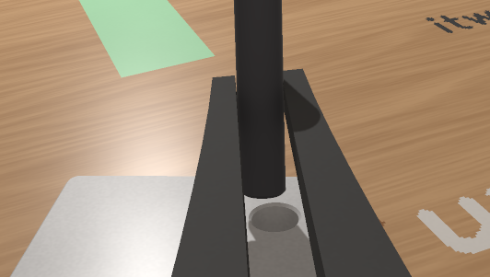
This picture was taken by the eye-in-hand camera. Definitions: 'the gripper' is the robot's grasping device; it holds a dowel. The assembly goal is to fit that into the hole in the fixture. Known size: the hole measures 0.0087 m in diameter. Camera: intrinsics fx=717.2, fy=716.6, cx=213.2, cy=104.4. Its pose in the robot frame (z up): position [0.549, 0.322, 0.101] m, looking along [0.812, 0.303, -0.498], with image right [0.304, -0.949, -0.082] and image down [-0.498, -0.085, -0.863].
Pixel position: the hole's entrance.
(275, 216)

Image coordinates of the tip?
(262, 192)

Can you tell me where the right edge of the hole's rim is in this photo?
(298, 216)

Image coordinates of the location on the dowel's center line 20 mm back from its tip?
(260, 85)

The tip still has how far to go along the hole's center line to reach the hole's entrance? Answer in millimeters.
3.8 mm

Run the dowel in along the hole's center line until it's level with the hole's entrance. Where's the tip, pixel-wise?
(263, 210)

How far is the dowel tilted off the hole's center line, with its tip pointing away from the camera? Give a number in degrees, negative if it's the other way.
-15

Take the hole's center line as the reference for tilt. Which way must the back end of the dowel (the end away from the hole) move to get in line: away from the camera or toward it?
Toward it

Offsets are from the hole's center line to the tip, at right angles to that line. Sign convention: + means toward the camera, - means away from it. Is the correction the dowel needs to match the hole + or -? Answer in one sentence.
The correction is +.

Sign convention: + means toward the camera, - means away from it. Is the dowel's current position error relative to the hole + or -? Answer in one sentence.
The error is -.

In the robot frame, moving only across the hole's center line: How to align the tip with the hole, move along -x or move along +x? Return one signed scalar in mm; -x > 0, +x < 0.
+1.7

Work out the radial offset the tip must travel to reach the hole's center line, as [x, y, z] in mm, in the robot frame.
[-1.7, -2.6, 0.2]

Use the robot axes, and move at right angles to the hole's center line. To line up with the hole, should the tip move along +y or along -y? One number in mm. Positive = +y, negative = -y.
-2.6

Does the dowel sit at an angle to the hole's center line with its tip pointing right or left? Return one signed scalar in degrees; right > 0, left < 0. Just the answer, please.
-1

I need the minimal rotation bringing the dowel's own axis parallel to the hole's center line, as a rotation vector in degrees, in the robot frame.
[3, -14, 0]

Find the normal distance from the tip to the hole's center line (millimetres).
3.1
